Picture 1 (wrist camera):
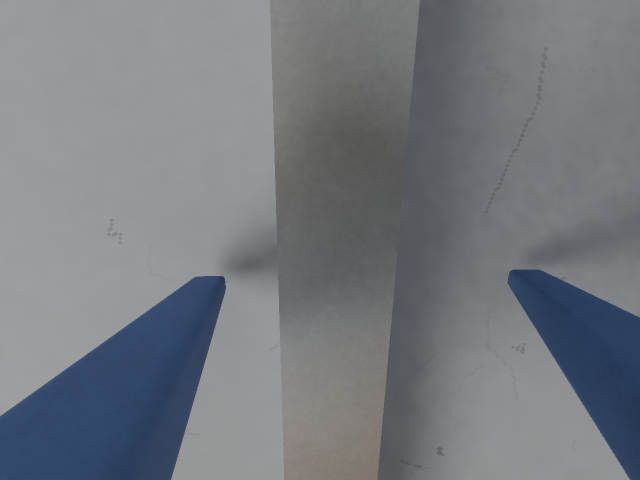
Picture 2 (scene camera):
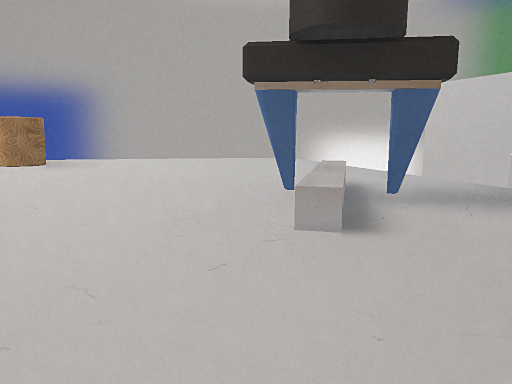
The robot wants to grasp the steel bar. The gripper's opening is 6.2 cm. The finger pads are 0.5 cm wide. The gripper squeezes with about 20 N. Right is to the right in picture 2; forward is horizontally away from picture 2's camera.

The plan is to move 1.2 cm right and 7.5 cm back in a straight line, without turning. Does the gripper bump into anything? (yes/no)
yes
